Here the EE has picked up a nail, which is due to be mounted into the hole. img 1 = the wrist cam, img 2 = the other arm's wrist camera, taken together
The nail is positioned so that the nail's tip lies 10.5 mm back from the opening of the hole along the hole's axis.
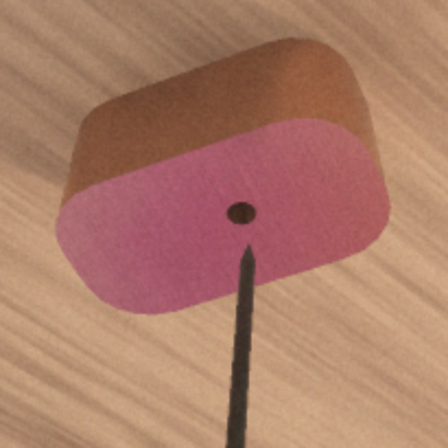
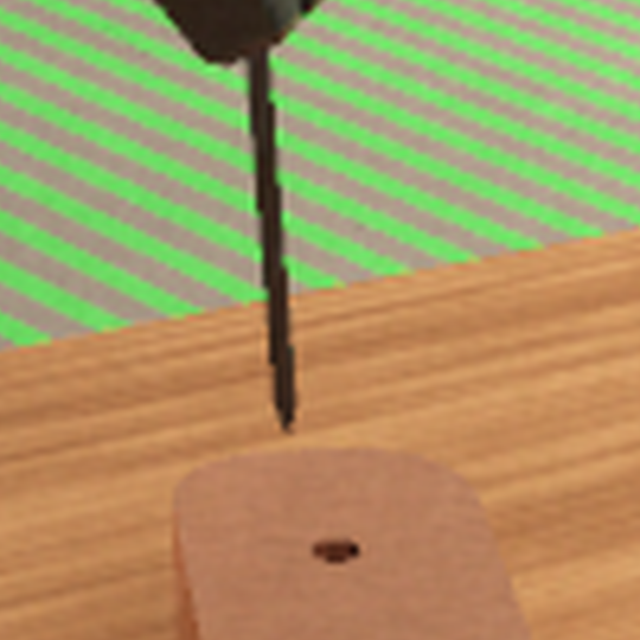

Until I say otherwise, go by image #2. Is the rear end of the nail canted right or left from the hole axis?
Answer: left
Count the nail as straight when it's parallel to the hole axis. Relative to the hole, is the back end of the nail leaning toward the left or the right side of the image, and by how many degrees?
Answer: Toward the left side, 4 degrees
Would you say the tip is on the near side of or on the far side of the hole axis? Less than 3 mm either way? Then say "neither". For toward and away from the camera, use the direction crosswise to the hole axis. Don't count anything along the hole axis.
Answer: neither
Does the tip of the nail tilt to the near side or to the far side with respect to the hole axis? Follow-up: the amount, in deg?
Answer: 3 degrees to the far side
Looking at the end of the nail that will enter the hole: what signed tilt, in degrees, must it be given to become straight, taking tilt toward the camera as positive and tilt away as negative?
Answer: 3°
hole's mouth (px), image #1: x=241, y=213
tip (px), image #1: x=249, y=244
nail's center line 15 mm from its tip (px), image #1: x=242, y=335
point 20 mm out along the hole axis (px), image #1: x=243, y=328
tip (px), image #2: x=288, y=436
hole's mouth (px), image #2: x=335, y=550
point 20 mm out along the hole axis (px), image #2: x=336, y=349
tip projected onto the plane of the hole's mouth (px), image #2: x=288, y=539
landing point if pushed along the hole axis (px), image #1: x=247, y=189
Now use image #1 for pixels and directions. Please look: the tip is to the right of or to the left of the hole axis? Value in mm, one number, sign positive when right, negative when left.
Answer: 1
